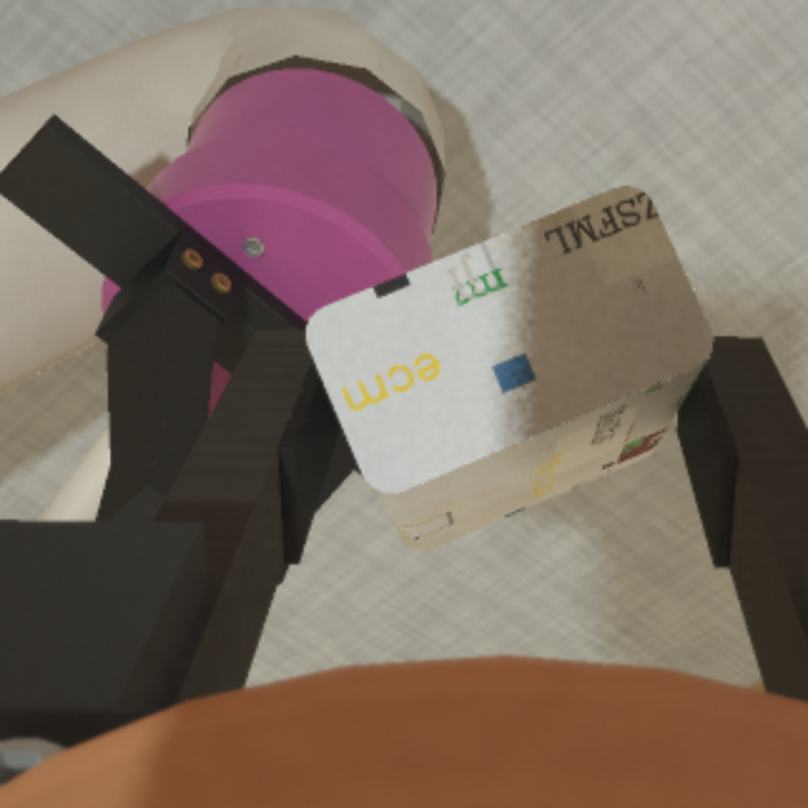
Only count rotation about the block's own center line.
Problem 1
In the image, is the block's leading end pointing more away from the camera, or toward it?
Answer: away

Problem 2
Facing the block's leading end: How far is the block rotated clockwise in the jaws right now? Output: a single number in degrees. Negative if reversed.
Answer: 24

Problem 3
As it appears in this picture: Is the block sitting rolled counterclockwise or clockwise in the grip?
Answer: counterclockwise
